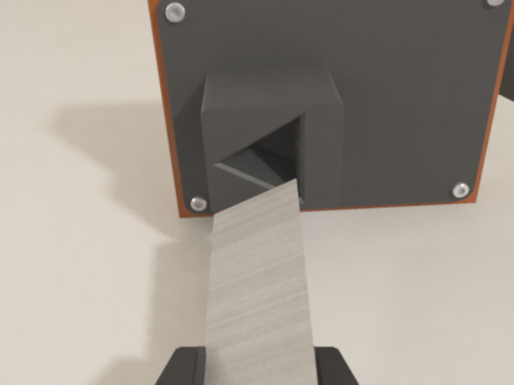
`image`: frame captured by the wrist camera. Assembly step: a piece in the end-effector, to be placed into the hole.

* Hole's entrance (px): (274, 161)
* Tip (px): (267, 214)
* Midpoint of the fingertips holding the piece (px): (256, 353)
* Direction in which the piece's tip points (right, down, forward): [-0.01, -0.65, 0.76]
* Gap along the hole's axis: 10 mm
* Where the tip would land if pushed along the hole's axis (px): (265, 194)
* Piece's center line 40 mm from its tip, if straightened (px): (275, 321)

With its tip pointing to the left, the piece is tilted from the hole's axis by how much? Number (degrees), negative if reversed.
-2

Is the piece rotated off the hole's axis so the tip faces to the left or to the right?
Right

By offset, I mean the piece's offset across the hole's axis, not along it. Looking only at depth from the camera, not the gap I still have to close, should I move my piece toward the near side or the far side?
Toward the near side.

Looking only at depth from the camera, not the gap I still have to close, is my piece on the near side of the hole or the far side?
It's on the far side.

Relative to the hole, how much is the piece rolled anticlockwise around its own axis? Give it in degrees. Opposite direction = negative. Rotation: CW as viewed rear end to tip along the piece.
-2

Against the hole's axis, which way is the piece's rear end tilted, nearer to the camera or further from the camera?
Further

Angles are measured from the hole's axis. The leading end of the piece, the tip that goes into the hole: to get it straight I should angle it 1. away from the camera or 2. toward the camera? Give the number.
1
